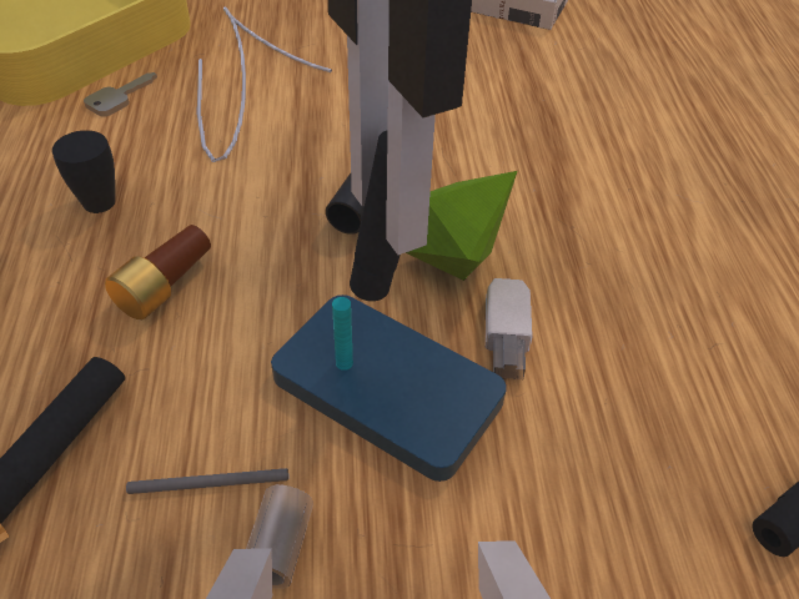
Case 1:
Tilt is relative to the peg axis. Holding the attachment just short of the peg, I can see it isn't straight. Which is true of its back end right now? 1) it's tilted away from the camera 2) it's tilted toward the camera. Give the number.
2
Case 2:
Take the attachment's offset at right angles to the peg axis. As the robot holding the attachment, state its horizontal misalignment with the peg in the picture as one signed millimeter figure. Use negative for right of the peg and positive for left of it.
-10 mm
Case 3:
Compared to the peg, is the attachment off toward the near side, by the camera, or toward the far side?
Toward the far side, 7 mm.
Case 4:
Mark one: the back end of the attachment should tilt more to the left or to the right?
left
